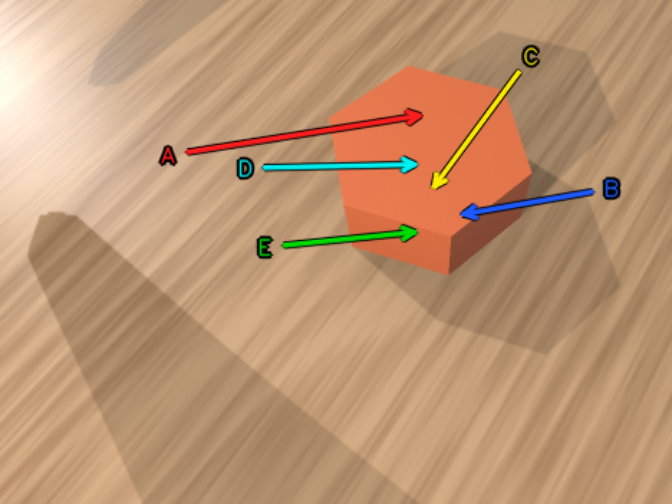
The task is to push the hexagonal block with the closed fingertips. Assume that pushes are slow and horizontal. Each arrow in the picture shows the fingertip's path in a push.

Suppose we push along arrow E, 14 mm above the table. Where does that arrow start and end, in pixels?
From (284, 245) to (414, 232)

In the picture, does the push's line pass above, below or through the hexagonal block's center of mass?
Below it

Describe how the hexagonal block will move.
It slides, and turns counterclockwise by about 30° (seen from above).
